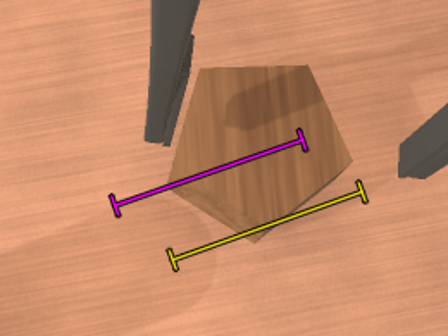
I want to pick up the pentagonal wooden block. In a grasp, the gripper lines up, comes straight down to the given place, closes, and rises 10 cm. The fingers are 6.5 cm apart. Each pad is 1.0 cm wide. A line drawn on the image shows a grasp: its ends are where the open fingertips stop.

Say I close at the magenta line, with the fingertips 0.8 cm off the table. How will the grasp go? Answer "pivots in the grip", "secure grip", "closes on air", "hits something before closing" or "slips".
hits something before closing
